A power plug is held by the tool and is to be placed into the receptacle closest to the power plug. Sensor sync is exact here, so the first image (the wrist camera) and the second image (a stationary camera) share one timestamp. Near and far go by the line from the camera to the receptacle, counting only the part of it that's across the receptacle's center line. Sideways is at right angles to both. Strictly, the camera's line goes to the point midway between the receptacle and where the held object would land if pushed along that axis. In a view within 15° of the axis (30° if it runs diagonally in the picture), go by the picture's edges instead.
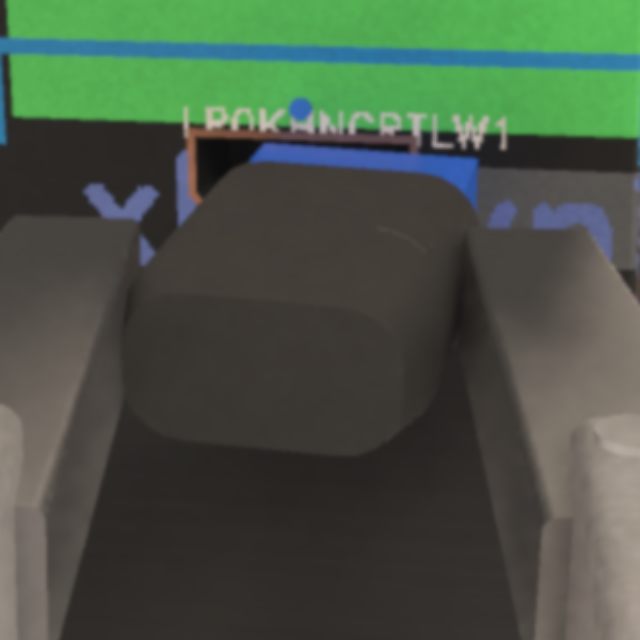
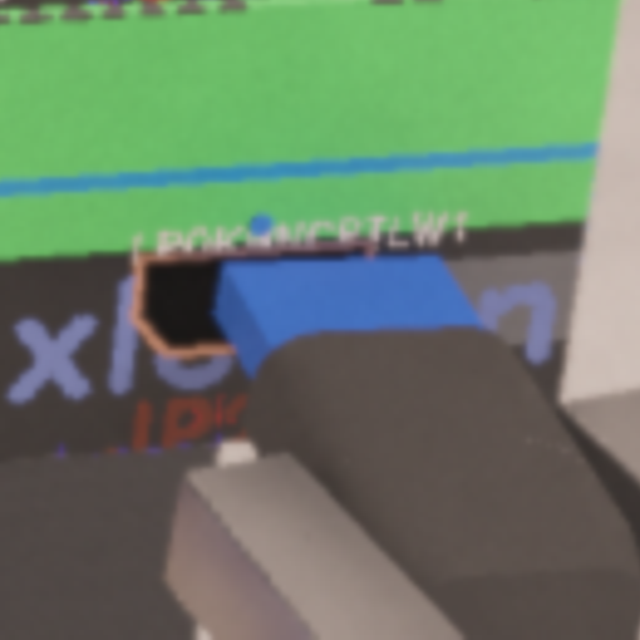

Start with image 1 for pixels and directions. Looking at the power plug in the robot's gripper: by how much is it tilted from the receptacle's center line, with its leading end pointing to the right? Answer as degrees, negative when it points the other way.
0
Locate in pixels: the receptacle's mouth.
[301, 187]
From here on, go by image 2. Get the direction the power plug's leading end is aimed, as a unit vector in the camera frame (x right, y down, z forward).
[-0.22, -0.39, 0.89]
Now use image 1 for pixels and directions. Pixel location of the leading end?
[369, 194]
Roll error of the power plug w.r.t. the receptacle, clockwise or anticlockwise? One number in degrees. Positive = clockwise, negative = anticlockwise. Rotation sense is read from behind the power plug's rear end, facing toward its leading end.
2
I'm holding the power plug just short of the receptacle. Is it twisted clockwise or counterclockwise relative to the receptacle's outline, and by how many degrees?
Clockwise, 2 degrees.
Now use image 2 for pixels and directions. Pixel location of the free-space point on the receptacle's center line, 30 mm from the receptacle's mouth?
[385, 509]
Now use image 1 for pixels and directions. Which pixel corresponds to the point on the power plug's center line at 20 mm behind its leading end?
[325, 267]
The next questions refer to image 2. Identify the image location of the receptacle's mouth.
[251, 299]
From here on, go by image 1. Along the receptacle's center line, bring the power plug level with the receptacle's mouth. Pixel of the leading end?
[370, 193]
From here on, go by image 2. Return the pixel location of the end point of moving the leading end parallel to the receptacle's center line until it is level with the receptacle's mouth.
[321, 297]
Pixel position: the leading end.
[322, 299]
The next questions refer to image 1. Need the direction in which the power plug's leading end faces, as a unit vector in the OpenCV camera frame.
[0.18, -0.32, 0.93]
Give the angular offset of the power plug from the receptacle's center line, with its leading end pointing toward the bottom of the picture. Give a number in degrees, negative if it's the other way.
-3
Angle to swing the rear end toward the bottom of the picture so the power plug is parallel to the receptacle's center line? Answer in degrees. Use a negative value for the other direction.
-3
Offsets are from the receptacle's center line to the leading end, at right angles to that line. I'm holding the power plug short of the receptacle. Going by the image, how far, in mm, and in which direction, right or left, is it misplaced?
6.2 mm, right
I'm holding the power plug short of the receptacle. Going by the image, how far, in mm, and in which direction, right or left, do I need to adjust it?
6.2 mm, left
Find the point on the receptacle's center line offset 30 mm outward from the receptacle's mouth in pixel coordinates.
[217, 281]
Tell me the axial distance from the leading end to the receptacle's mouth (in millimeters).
0.4
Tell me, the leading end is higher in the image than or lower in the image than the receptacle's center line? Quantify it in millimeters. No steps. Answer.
0.3 mm lower
